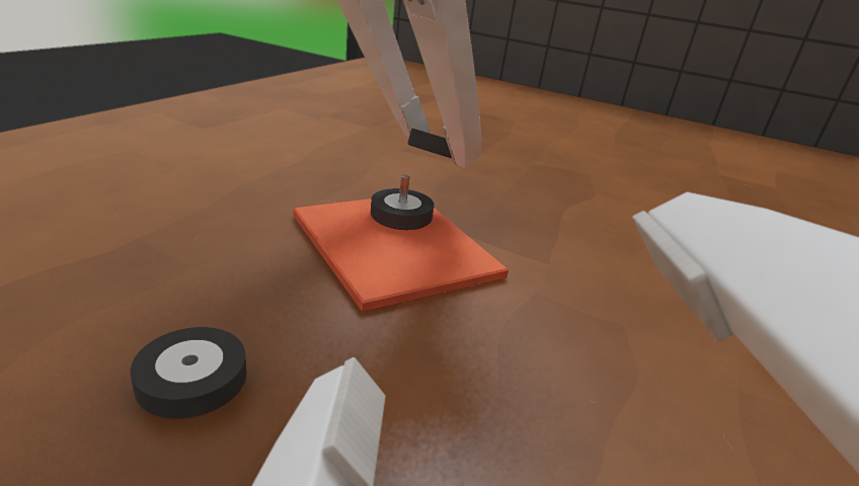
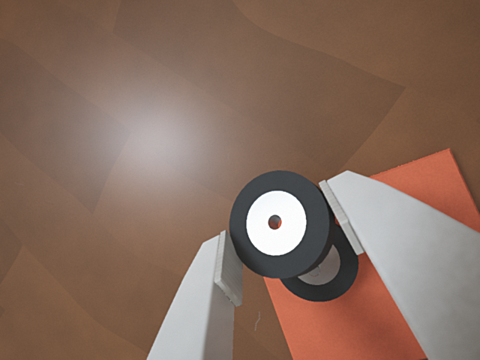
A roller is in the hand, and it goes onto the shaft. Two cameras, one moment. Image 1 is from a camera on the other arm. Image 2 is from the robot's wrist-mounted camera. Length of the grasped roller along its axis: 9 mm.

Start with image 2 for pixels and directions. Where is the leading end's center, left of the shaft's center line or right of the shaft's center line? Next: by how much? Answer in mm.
left, 9 mm
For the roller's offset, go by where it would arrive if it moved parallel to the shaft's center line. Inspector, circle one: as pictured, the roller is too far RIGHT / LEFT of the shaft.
Left
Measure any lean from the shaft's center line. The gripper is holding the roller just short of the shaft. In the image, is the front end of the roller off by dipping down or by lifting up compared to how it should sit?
down
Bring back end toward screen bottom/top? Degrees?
Toward screen bottom, 12.9°
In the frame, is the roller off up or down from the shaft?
up
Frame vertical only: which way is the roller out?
Toward the top
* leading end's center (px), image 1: (437, 153)
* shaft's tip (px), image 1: (405, 176)
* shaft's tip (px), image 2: (313, 270)
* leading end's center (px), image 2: (285, 225)
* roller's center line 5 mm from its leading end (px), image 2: (279, 223)
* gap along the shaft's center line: 10 mm
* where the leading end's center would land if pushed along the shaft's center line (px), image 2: (288, 221)
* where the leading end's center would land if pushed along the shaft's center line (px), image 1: (435, 171)
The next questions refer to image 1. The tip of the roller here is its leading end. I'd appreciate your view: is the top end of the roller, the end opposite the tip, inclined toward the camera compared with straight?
No
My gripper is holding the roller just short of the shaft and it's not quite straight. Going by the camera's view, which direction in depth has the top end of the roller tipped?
Away from the camera
